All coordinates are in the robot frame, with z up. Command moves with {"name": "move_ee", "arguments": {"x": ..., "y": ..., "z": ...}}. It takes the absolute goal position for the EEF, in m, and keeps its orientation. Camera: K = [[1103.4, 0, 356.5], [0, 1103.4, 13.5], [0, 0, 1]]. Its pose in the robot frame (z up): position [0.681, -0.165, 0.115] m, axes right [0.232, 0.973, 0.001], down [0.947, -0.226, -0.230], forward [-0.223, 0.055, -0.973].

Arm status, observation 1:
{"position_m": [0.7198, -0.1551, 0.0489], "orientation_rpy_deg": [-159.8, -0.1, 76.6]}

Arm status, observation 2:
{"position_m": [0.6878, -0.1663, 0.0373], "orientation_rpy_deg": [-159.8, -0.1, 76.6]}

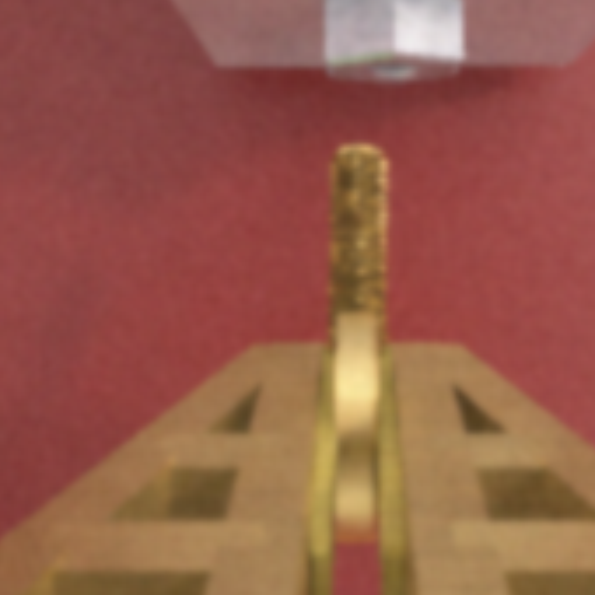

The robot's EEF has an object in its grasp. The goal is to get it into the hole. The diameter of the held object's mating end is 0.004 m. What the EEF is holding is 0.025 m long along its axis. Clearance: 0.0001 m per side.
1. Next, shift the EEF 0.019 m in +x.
{"name": "move_ee", "arguments": {"x": 0.7068, "y": -0.1663, "z": 0.0373}}
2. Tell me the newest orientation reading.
[-159.8, -0.1, 76.6]
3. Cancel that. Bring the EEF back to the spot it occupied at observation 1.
{"name": "move_ee", "arguments": {"x": 0.7198, "y": -0.1551, "z": 0.0489}}
